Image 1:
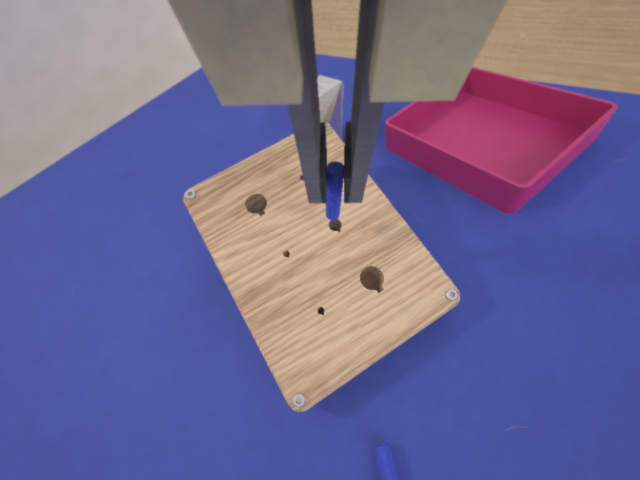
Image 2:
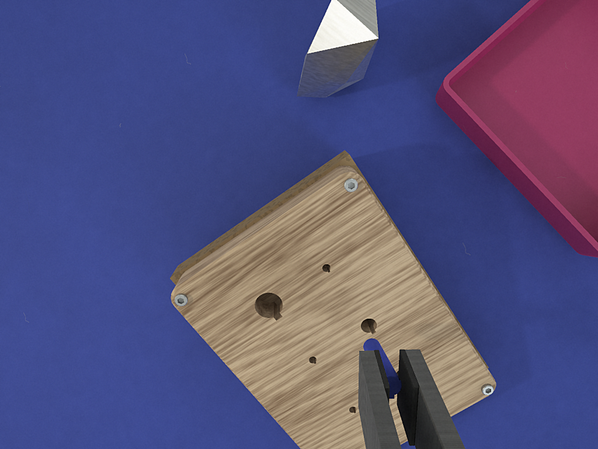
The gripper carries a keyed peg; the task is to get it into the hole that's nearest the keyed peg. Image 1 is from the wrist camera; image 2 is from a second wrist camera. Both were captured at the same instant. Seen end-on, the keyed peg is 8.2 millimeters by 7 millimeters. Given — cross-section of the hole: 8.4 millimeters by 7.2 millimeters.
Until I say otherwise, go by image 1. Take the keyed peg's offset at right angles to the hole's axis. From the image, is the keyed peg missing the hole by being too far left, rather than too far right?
Yes
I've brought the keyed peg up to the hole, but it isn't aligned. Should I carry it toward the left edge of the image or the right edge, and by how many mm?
The right edge, 2 mm
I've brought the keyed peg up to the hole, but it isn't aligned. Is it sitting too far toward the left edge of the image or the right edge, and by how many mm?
The left edge, 2 mm
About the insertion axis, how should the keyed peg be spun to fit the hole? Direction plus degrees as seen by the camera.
CCW 33.0°
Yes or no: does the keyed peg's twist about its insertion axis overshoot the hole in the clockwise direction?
Yes
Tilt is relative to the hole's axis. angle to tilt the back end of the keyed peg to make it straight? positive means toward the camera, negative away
+9.9°
